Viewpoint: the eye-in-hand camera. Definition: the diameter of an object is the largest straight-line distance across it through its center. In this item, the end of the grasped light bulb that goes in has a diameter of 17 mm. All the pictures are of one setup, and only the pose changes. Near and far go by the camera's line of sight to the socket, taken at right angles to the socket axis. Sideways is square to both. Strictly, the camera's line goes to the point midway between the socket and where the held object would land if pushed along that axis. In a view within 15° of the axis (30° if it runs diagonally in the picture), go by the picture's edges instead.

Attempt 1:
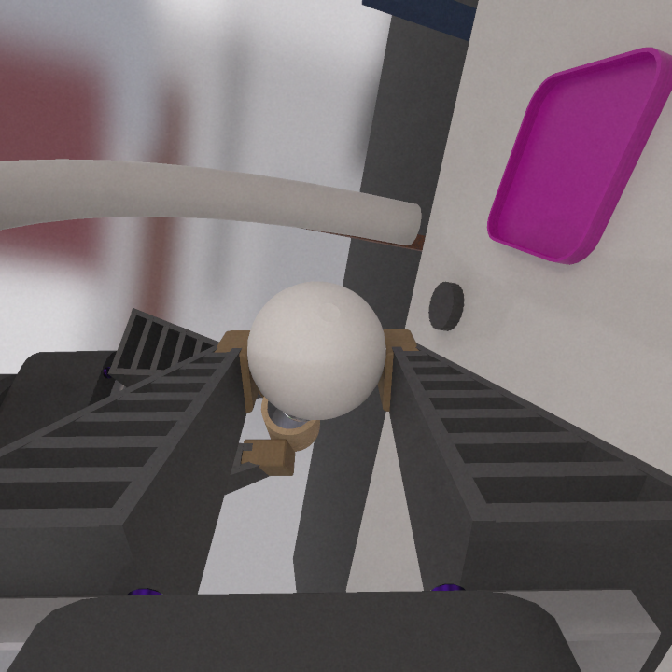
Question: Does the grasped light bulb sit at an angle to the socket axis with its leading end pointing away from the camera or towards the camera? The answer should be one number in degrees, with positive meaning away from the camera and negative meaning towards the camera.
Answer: 2
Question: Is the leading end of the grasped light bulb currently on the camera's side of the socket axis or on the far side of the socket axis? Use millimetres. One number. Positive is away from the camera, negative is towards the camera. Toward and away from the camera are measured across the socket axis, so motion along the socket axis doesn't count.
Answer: -1
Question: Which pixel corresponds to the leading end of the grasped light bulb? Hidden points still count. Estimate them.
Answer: (301, 400)
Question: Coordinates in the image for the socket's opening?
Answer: (290, 406)
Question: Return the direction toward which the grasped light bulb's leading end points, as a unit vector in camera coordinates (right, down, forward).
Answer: [-0.19, 0.51, 0.84]

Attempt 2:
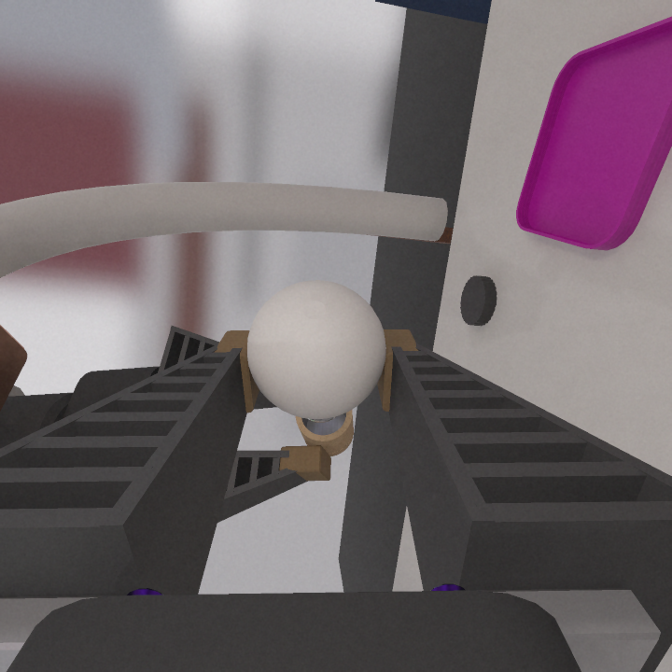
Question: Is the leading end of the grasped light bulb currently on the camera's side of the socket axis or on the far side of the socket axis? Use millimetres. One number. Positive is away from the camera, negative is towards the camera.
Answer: 0
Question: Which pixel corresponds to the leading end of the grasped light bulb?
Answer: (321, 401)
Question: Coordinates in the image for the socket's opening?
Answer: (323, 412)
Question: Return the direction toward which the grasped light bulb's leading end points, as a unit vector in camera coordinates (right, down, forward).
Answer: [-0.01, 0.52, 0.85]

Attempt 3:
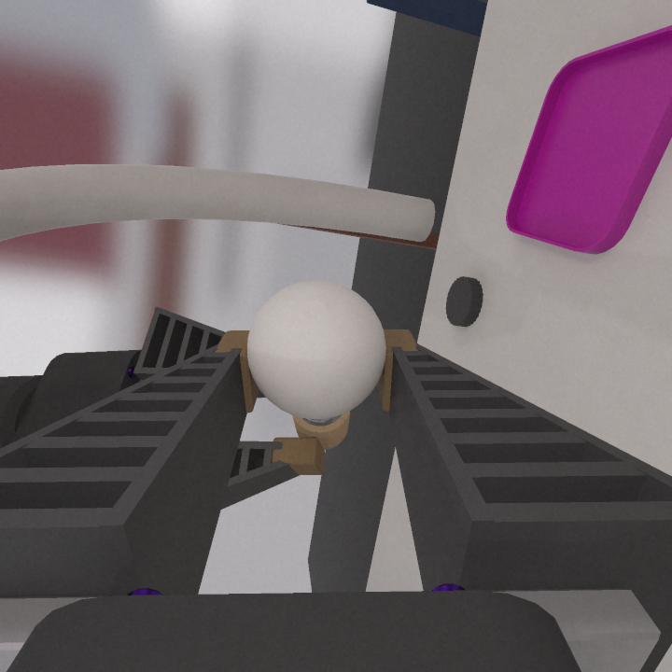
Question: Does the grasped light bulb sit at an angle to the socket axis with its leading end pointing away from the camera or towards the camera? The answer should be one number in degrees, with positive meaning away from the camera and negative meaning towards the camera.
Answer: 0
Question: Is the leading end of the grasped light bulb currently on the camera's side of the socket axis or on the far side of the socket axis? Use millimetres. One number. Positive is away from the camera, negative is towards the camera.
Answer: 0
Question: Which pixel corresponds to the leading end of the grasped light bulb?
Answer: (320, 401)
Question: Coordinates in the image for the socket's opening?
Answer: (320, 402)
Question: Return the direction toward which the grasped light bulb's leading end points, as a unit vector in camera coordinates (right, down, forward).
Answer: [-0.01, 0.52, 0.85]

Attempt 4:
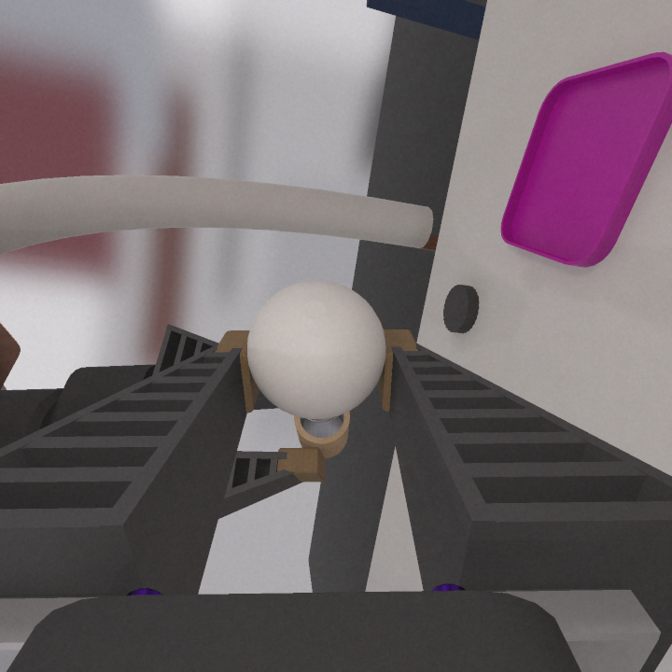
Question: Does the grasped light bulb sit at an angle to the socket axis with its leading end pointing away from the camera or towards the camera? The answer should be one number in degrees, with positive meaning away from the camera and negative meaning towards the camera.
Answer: 0
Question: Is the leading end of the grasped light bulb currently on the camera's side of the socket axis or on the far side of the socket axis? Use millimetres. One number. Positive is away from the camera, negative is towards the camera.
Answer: 0
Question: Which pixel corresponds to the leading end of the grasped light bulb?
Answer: (321, 401)
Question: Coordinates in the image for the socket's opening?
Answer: (322, 415)
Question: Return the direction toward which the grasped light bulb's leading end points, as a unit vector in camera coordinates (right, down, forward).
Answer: [-0.01, 0.52, 0.85]

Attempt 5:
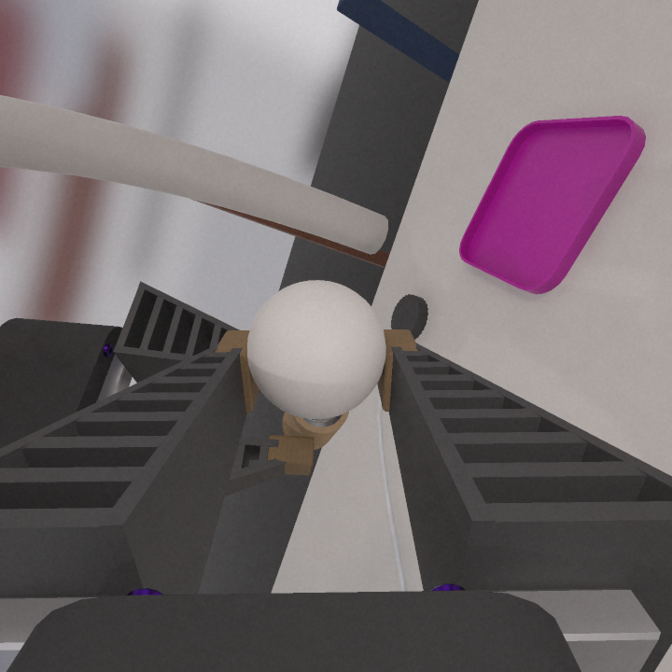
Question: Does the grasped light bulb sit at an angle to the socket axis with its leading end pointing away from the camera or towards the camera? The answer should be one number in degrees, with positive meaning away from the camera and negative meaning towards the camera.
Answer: 7
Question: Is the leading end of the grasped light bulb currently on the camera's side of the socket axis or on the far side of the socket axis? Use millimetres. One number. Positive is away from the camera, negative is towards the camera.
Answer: 0
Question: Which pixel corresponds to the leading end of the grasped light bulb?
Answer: (321, 401)
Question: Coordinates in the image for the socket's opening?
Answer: (320, 403)
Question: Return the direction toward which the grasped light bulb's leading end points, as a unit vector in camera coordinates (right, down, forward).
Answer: [-0.01, 0.52, 0.85]

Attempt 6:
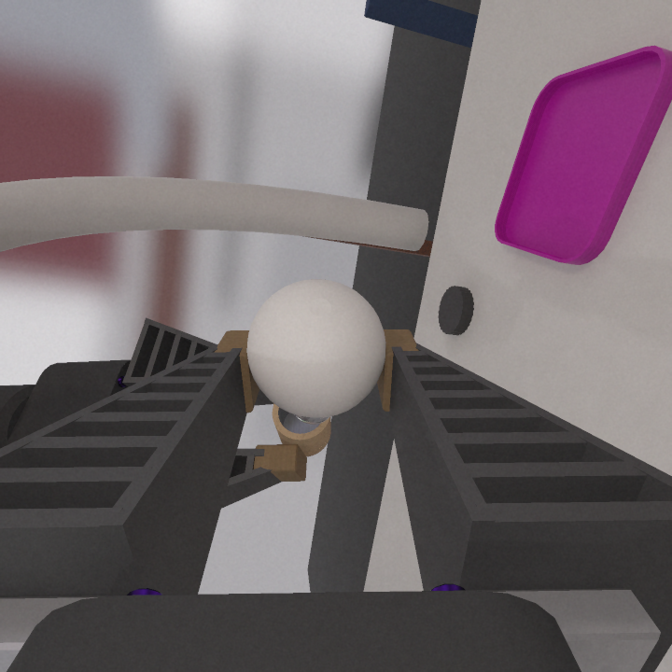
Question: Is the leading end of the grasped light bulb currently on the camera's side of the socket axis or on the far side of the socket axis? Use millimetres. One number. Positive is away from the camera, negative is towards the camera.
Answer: -1
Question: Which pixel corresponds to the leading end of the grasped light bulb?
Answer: (313, 403)
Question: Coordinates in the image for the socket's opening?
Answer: (301, 411)
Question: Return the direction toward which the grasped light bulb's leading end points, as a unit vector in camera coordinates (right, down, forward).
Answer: [-0.08, 0.54, 0.84]
